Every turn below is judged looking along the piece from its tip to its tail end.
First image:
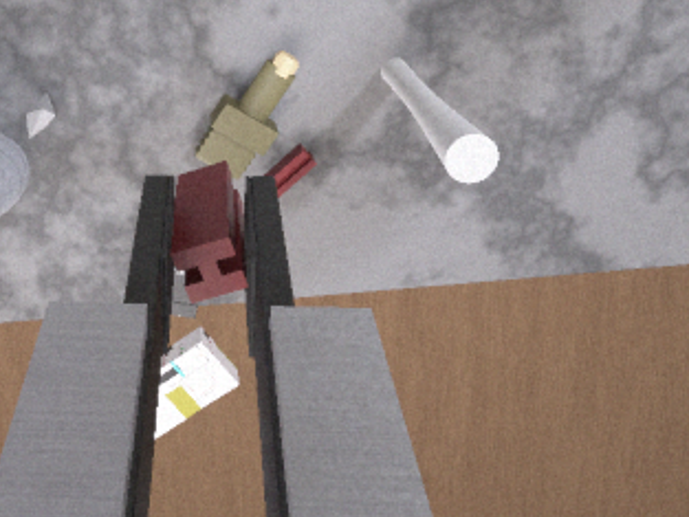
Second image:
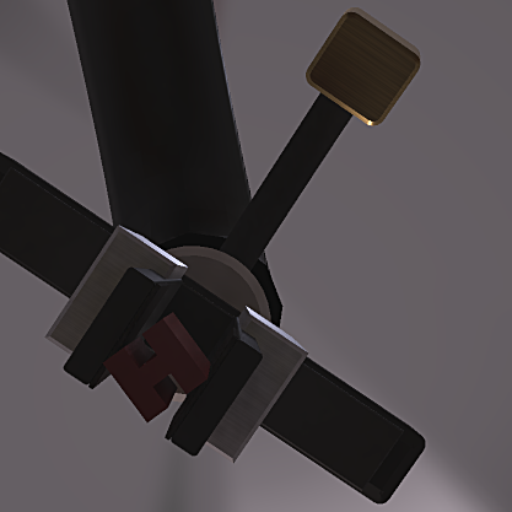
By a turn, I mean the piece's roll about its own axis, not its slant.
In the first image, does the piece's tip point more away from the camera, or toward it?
Away
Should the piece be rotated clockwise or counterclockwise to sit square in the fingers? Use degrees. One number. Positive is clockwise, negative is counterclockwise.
-19.8
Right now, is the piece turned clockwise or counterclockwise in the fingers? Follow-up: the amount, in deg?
Clockwise, 19.8 deg
